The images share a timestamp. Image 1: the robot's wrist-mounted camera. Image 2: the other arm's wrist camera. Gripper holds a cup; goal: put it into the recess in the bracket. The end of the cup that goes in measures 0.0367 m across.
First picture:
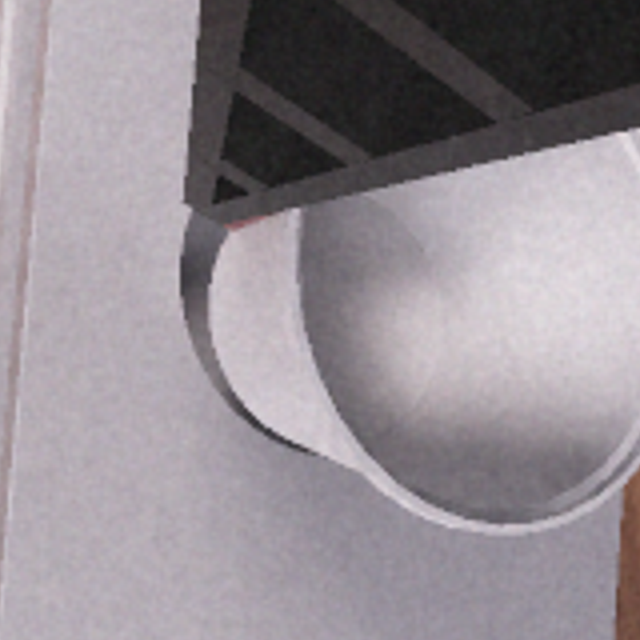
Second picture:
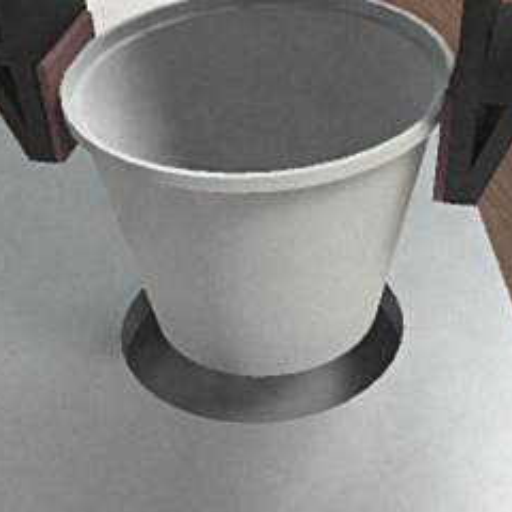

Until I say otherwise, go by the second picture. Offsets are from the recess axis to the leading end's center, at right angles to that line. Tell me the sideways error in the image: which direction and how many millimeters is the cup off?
Right, 1.1 mm
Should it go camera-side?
Yes.
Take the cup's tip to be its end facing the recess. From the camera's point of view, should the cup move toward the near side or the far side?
Toward the near side.
